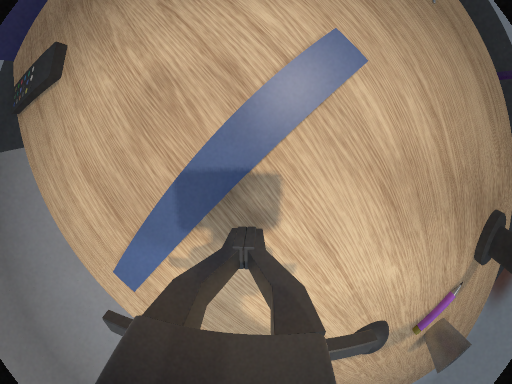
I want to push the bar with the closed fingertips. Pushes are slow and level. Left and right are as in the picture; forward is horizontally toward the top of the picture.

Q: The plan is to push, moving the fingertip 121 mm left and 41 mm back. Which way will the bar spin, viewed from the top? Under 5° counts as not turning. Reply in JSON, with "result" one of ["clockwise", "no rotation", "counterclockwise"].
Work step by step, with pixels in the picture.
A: The push goes from [247, 236] to [123, 263].
In the picture, it goes mostly left.
The center of mass is at [201, 186].
The push's line passes below the center of mass.
Pushing left, below the center of mass, turns it clockwise.
Answer: {"result": "clockwise"}

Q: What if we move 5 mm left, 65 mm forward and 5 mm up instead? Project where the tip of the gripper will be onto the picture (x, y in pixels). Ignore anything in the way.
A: [236, 138]
